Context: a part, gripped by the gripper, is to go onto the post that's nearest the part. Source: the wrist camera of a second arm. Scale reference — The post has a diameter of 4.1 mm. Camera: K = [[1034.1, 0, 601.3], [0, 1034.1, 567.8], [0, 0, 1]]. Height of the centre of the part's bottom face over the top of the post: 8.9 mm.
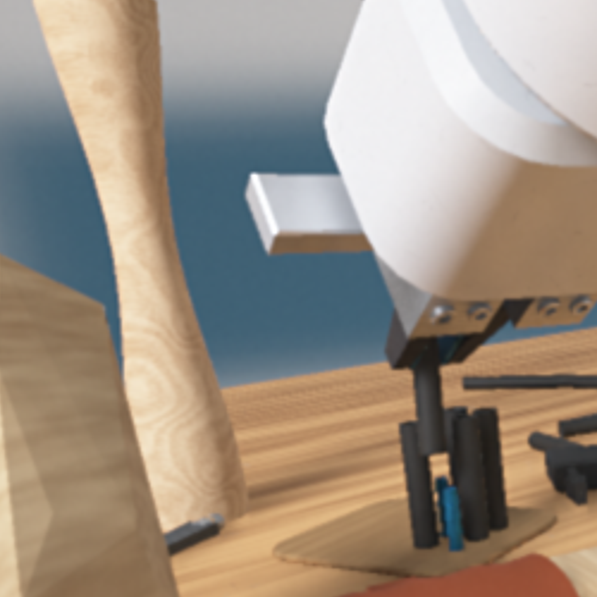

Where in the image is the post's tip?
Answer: (449, 488)
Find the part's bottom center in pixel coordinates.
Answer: (433, 454)
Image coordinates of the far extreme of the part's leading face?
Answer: (433, 452)
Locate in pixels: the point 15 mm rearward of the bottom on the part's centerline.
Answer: (428, 390)
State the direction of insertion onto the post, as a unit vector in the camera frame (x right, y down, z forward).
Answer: [0.06, 0.94, 0.33]
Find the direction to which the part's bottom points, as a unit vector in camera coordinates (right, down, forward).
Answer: [0.04, 0.97, 0.22]
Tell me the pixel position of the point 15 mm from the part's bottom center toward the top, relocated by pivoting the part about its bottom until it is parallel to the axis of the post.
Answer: (426, 391)
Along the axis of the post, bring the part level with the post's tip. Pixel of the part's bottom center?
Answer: (437, 490)
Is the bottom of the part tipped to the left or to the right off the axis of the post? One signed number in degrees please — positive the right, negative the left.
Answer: -2.0
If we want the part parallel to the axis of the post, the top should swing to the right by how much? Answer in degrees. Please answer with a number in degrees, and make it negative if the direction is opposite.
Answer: -2.0
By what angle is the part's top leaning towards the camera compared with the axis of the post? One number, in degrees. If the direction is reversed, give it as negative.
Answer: -6.2
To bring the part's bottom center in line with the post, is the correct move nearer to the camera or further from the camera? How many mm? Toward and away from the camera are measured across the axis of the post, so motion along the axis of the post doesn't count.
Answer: Can't tell exactly from this view: somewhere between 6 mm nearer and 5 mm further. I'd look again from closer, or from another side.
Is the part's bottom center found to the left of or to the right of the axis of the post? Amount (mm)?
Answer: 3 mm left
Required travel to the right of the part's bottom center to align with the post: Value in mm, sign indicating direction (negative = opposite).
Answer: 3
